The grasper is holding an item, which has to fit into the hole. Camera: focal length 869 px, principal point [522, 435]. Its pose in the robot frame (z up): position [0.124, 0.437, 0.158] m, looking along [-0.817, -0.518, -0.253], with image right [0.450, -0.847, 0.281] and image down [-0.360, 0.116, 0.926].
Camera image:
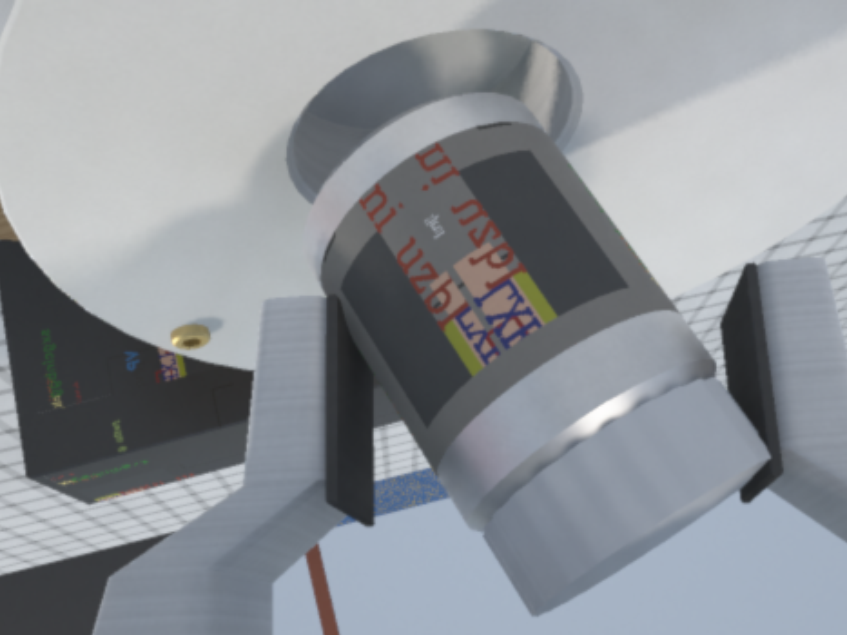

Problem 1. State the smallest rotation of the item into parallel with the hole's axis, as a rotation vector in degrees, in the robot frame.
[-13, -8, 0]
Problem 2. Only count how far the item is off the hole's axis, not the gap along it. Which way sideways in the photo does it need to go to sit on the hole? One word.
right
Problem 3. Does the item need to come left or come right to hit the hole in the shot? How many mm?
Right, 4.8 mm
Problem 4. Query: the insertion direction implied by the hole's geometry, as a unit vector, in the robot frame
[0.00, 0.00, -1.00]
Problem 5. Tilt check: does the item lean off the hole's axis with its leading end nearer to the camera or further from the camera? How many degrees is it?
0 degrees
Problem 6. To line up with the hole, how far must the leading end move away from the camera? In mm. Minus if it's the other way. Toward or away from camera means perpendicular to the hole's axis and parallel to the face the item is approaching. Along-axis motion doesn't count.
+0.5
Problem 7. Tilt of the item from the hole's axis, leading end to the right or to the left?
Left
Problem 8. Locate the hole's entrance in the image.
[438, 142]
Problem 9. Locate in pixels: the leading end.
[418, 189]
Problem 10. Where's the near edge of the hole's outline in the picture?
[413, 46]
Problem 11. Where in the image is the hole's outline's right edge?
[574, 102]
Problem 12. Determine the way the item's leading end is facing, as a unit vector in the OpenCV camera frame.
[-0.53, -0.81, 0.24]
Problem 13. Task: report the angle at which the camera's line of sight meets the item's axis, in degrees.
59 degrees
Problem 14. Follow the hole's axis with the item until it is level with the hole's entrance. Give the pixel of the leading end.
[406, 149]
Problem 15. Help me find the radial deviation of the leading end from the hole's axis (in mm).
4.8 mm
